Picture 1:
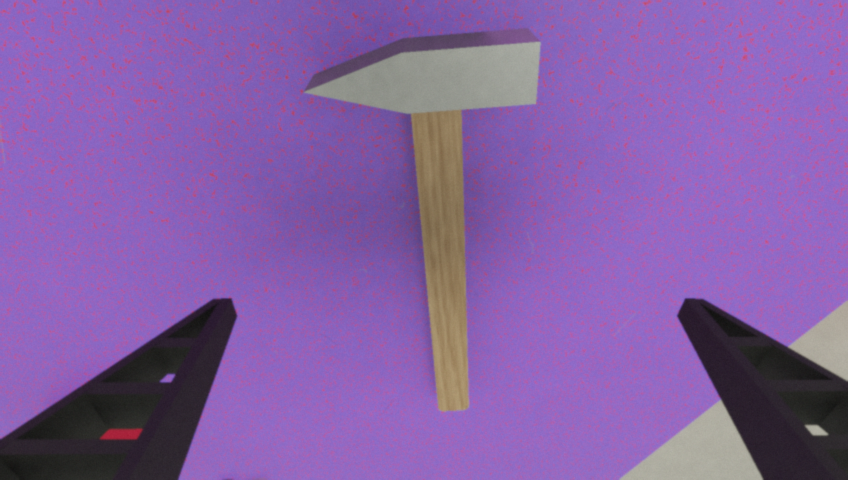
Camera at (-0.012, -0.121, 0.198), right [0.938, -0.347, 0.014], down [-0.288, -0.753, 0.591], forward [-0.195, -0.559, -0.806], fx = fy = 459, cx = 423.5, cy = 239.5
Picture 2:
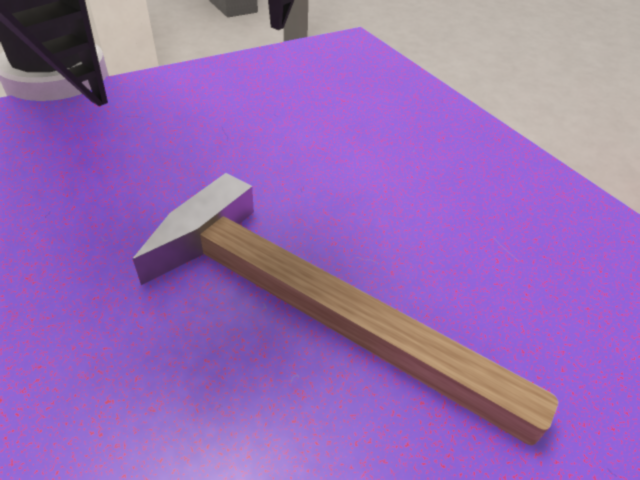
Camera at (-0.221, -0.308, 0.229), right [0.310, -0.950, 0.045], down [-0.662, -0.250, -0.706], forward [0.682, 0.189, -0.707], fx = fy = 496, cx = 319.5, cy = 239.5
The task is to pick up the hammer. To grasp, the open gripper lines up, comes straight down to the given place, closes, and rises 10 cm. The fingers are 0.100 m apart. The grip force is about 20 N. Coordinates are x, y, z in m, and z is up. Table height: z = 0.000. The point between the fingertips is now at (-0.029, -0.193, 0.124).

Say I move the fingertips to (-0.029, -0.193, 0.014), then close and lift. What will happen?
It's held firmly, and lifts cleanly.

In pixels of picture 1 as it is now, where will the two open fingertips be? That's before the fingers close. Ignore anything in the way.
(319, 120) and (558, 122)

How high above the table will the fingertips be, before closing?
0.014 m

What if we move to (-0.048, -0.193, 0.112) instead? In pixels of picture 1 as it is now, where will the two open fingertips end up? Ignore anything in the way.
(186, 291) and (582, 291)

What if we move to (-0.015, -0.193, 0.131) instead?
(281, 313) and (764, 313)
